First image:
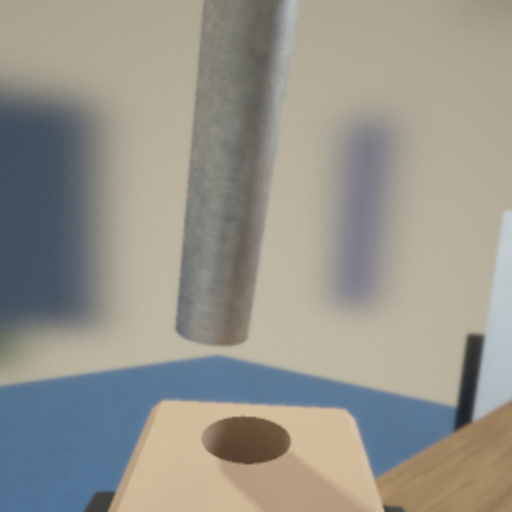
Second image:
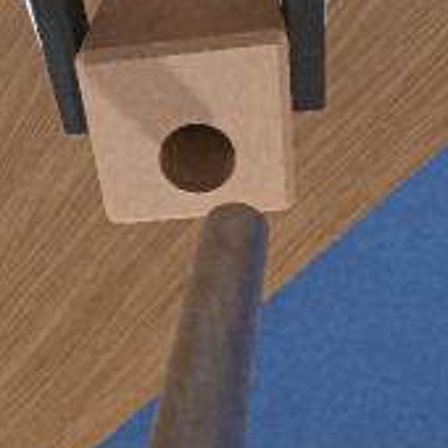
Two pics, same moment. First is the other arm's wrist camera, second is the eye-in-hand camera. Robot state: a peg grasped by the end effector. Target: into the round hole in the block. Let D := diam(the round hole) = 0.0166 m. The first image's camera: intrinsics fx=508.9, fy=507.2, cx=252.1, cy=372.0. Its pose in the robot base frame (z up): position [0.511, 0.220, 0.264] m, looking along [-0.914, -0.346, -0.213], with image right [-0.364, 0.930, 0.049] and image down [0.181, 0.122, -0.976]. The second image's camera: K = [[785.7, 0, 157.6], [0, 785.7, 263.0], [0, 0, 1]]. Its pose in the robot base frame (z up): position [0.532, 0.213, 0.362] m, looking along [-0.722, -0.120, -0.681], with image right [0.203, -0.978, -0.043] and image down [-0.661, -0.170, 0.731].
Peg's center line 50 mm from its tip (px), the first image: (251, 5)
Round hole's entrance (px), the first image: (246, 438)
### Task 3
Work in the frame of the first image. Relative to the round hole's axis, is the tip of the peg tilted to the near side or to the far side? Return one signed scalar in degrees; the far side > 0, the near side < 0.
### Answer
1.3
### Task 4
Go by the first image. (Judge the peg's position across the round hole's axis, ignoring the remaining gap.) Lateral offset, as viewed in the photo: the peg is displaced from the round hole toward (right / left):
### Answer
Left
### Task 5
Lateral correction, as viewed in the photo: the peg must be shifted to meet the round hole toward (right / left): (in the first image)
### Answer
Right
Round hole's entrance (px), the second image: (197, 159)
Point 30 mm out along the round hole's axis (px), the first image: (253, 278)
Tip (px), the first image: (211, 331)
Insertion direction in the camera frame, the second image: [0.07, -0.57, 0.82]
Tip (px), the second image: (235, 231)
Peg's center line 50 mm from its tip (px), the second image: (202, 413)
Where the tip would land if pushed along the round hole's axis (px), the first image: (211, 416)
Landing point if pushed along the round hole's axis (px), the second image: (234, 187)
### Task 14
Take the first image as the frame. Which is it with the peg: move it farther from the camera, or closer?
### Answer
Move it closer to the camera, 7.9 mm.
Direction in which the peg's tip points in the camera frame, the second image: [0.18, -0.56, 0.81]
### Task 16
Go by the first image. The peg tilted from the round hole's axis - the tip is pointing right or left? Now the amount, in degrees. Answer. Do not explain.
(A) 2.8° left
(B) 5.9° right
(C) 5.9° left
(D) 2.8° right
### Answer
C
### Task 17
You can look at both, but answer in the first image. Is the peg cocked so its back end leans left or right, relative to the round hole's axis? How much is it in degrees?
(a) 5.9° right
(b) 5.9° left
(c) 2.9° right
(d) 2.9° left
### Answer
a
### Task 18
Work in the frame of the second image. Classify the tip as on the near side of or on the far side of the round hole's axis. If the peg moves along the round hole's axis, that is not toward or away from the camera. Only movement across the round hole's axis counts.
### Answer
Far side
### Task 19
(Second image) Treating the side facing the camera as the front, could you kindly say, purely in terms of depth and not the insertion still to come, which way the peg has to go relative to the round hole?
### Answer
Toward the front
